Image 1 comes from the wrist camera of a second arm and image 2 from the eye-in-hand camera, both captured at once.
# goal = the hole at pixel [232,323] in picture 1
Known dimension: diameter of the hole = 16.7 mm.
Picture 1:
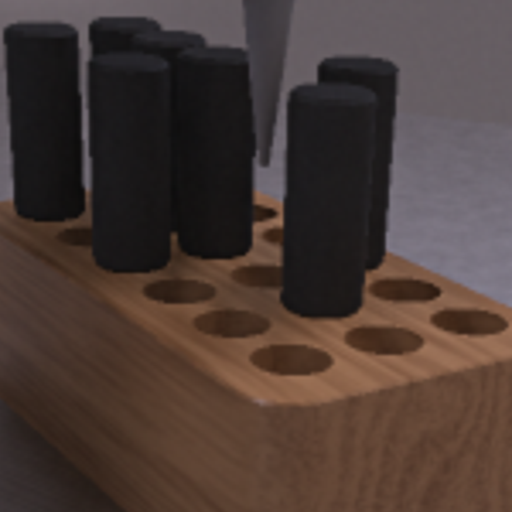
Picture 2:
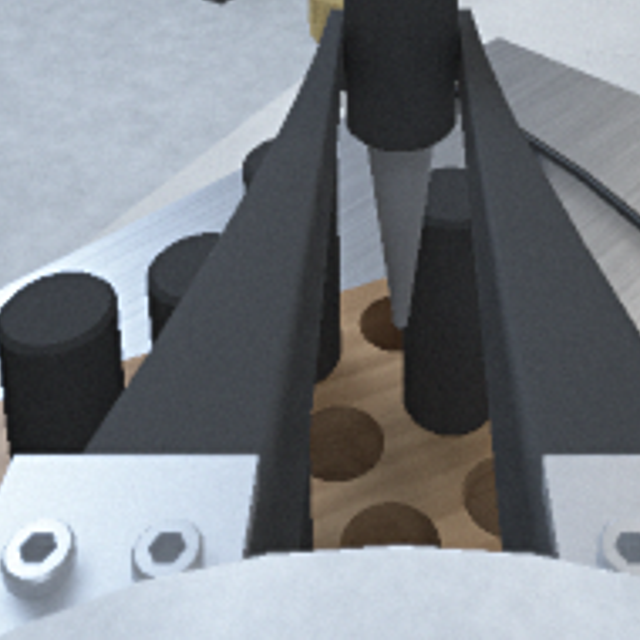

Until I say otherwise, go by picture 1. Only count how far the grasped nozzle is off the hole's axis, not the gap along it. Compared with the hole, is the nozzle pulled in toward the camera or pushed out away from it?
Pushed out
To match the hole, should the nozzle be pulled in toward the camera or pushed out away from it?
Pulled in
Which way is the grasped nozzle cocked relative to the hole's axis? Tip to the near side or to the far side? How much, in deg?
0°
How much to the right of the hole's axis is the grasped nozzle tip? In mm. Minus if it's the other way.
+5.9
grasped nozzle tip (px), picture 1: [263, 165]
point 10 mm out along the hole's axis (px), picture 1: [233, 277]
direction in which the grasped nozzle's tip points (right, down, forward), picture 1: [-0.03, 0.87, 0.50]
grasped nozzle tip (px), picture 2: [400, 322]
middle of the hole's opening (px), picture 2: [510, 495]
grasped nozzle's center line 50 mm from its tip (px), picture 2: [400, 58]
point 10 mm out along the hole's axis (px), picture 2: [512, 448]
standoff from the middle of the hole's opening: 28.1 mm
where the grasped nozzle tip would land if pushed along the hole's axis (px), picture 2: [400, 454]
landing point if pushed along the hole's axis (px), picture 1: [260, 292]
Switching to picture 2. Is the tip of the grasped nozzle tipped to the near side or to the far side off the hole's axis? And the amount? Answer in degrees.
0°
